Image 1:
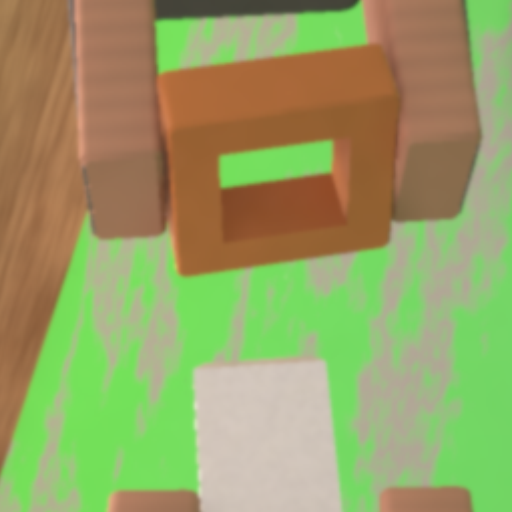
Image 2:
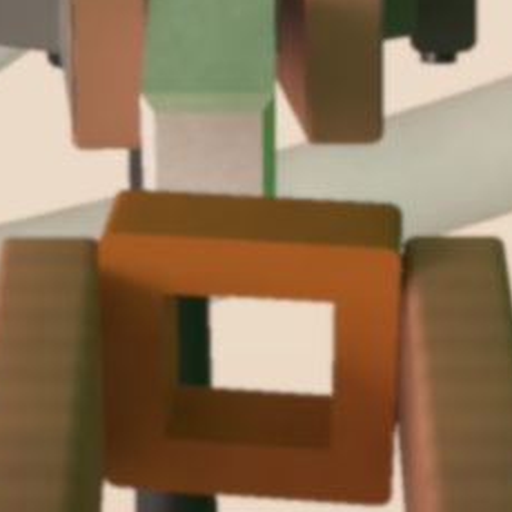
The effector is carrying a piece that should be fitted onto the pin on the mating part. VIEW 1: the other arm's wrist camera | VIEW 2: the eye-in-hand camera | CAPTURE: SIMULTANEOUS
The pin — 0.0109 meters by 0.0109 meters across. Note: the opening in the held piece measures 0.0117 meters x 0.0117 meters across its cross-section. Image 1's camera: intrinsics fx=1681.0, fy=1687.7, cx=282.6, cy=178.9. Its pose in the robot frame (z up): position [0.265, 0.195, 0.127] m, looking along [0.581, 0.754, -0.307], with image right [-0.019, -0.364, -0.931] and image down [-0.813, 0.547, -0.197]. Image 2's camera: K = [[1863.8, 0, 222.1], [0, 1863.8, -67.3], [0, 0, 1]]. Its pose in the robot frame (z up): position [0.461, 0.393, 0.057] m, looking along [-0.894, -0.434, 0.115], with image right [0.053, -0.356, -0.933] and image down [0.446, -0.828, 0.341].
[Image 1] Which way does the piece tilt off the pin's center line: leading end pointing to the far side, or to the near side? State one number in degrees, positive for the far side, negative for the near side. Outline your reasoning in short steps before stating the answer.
Leading end at (285, 191)
10 mm back along its center line: (265, 114)
If it were straight, that would be at (276, 103)
The difference has a component of 8.7 px to the far side
At about 6.34 px/mm, that's 8.7 / 6.34 = 1.4 mm
Its rear end leans asin(1.4 / 10) = 8° that way, so its leading end points to the near side
So: -8
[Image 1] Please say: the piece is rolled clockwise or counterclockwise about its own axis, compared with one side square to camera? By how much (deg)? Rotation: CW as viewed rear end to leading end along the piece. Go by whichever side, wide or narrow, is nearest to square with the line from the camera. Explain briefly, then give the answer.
Across its leading end, its midline runs from (172, 207) to (396, 175)
Square to the camera, that would run from (175, 220) to (395, 162)
So it's rolled about 10° counterclockwise
So: 10° counterclockwise
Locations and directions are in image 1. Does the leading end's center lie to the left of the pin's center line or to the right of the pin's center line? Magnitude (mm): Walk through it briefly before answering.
Leading end at (285, 191), pin at (258, 383)
Gap along the axis ≈ 18.2 mm
Pushed straight on, it lands at (303, 371)
Its miss has a component of 46.3 px right
Scale that way ≈ 11.8 px/mm
Offset = 46.3 / 11.8 = 3.9 mm
So: 3.9 mm right
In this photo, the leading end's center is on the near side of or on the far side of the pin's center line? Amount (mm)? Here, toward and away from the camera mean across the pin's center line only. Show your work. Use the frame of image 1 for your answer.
Image 1: leading end at (285, 191), pin at (258, 383)
Image 2: leading end at (257, 320), pin at (208, 157)
Let g be the gap along the axis, d the offset away from image 1's camera, and s the offset to the right in image 1
s ≈ 3.9 mm
In image 1 it looks 16.9 mm out along the axis: 0.89 g - 0.46 d + 0.01 s = 16.9
In image 2 it looks 11.7 mm out along the axis: 0.57 g - 0.82 d + 0.02 s = 11.7
Solving: g = 18.1 mm, d = -1.6 mm
So: 1.6 mm to the near side
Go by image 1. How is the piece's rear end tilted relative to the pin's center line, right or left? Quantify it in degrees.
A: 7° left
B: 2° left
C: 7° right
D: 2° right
A
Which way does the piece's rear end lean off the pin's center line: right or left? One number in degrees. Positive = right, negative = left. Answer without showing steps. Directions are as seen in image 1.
-7
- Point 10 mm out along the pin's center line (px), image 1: (249, 282)
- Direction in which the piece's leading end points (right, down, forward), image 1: [0.19, 0.72, -0.66]
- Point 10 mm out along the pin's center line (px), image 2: (206, 232)
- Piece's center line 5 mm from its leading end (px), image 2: (250, 357)
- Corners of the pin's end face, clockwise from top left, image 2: (153, 112), (262, 112), (262, 201), (156, 201)
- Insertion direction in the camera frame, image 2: [0.01, -0.47, 0.88]
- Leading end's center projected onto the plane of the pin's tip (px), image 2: (256, 174)
